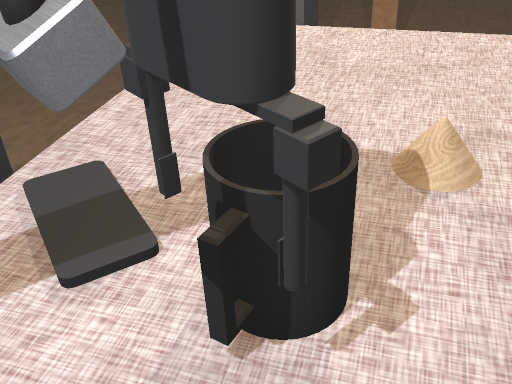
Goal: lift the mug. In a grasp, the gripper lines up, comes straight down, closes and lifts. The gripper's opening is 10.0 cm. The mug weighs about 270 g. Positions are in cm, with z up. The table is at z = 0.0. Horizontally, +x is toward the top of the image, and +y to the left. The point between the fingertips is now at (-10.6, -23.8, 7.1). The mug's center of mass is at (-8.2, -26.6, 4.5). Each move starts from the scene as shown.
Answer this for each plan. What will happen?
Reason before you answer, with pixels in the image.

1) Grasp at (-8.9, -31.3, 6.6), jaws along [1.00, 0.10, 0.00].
Open fingertips: (337, 172) and (383, 277)
Their height above the table: 6.6 cm
Way in: clear.
The fingers overlap it by 3.8 cm from their tips.
They only catch its edge, so the first finger pushes it aside.
Answer: A finger catches its edge, and pushes it aside.

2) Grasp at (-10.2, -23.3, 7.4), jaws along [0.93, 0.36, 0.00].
Open fingertips: (191, 180) and (247, 285)
Their height above the table: 7.4 cm
Way in: clear.
The fingers overlap it by 3.0 cm from their tips.
Width at the pads: 4.8 cm
Once gripped, the pads press on it head-on.
Weight: about 270 g
Center of mass: (276, 241), 3.7 cm horizontally from the middle of where it's gripped
The pads can hold that.
Answer: It's held firmly, and lifts cleanly.

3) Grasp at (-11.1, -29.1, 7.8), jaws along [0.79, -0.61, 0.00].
Open fingertips: (266, 280) and (368, 183)
Their height above the table: 7.8 cm
Way in: clear.
The fingers overlap it by 2.6 cm from their tips.
They meet a corner or a slope.
That's too steep for friction to hold.
Answer: It slips out as the fingers close.

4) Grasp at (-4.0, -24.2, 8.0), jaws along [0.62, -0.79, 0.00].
Open fingertips: (166, 186) and (293, 133)
Their height above the table: 8.0 cm
Way in: clear.
The fingers overlap it by 2.4 cm from their tips.
They meet a corner or a slope.
That's too steep for friction to hold.
Answer: It slips out as the fingers close.

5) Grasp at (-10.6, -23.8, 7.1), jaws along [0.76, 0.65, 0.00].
Open fingertips: (173, 195) and (287, 280)
Their height above the table: 7.1 cm
Way in: clear.
The fingers overlap it by 3.3 cm from their tips.
Width at the pads: 4.1 cm
Once gripped, the pads press on it head-on.
Weight: about 270 g
Center of mass: (276, 241), 3.5 cm horizontally from the middle of where it's gripped
The pads can hold that.
Answer: It's held firmly, and lifts cleanly.

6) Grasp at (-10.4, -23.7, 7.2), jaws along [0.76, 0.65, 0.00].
Open fingertips: (172, 192) and (285, 276)
Their height above the table: 7.2 cm
Way in: clear.
The fingers overlap it by 3.2 cm from their tips.
Width at the pads: 4.1 cm
Once gripped, the pads press on it head-on.
Weight: about 270 g
Center of mass: (276, 241), 3.5 cm horizontally from the middle of where it's gripped
The pads can hold that.
Answer: It's held firmly, and lifts cleanly.

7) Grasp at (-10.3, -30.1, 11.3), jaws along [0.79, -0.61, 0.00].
Open fingertips: (287, 207) and (388, 122)
Their height above the table: 11.3 cm
Way in: clear.
Between the pads: nothing. They close 0.9 cm short of it.
Answer: The fingers miss it, and close on air.

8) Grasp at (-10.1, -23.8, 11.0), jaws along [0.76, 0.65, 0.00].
Open fingertips: (167, 133) and (287, 206)
Their height above the table: 11.0 cm
Way in: clear.
Between the pads: nothing. They close 0.6 cm short of it.
Answer: The fingers miss it, and close on air.
